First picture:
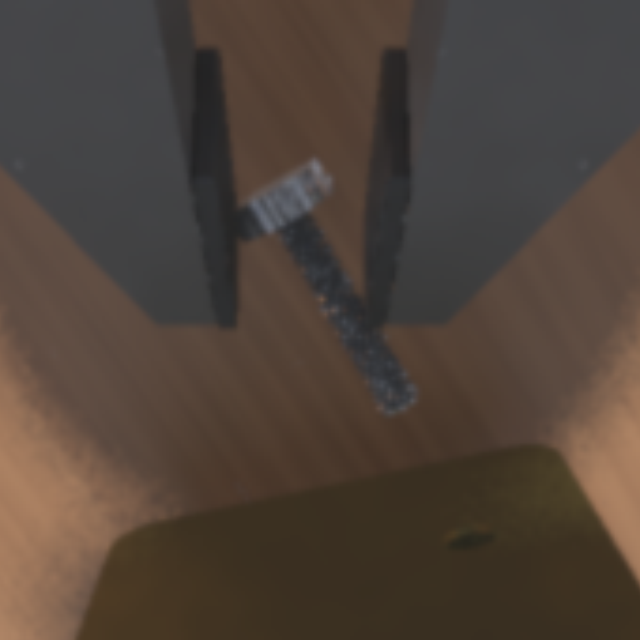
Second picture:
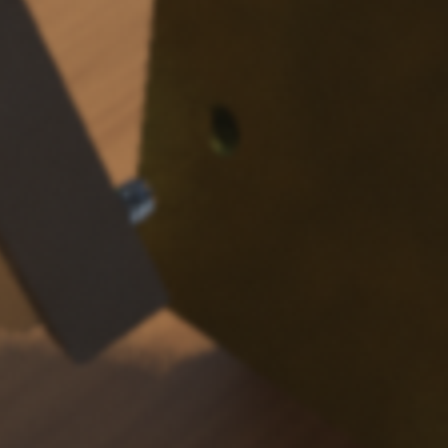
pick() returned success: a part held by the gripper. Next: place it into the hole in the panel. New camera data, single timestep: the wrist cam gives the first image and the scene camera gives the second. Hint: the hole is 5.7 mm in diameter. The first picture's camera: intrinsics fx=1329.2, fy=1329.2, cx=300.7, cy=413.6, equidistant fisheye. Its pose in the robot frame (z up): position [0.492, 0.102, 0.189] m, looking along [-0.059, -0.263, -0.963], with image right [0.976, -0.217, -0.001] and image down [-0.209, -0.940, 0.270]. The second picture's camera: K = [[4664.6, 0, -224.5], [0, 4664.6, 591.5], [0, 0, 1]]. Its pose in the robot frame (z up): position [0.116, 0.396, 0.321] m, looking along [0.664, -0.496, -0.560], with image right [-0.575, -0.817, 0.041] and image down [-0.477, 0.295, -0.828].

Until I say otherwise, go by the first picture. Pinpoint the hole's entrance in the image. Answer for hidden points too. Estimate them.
[470, 537]

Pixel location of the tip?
[400, 404]

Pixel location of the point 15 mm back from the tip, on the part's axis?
[335, 293]

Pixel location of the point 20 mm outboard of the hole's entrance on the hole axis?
[438, 375]

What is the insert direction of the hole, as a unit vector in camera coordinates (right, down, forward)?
[0.22, 0.94, 0.26]

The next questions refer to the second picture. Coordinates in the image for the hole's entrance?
[221, 129]

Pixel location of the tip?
[138, 195]

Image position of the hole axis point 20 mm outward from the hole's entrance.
[96, 169]

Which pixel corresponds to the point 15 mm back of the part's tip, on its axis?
[70, 242]

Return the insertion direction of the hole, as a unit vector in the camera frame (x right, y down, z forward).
[0.82, -0.29, 0.50]

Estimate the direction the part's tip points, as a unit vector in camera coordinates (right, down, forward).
[0.60, -0.43, 0.67]

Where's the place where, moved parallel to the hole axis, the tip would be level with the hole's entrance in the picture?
[244, 161]

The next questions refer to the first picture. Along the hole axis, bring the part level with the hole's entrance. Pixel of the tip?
[428, 538]

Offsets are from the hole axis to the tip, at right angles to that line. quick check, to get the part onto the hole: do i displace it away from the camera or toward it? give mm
toward the camera, 2.2 mm

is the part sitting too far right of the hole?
no

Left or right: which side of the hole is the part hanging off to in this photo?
left

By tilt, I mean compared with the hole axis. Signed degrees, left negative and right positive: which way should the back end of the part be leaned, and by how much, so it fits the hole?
+18°

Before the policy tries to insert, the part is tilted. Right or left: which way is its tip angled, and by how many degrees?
Right, 18 degrees

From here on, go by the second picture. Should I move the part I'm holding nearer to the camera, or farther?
I should move it farther.
